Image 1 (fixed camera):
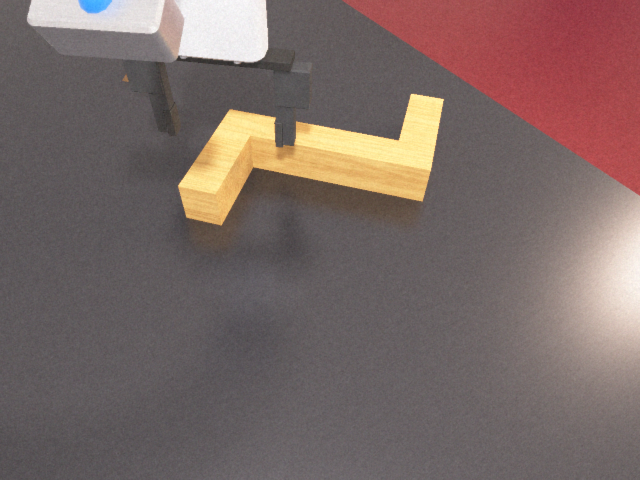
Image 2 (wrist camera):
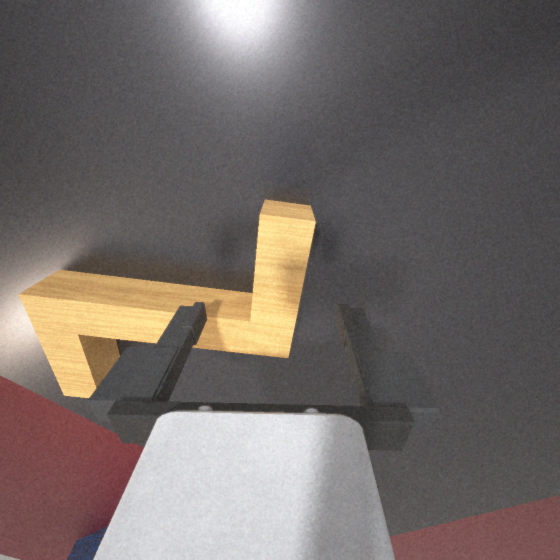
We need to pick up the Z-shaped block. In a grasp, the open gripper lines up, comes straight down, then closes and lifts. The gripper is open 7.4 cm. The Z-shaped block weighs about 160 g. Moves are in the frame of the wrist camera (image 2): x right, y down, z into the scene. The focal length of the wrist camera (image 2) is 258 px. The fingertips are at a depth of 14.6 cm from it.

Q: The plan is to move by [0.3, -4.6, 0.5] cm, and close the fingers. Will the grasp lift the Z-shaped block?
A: Yes.
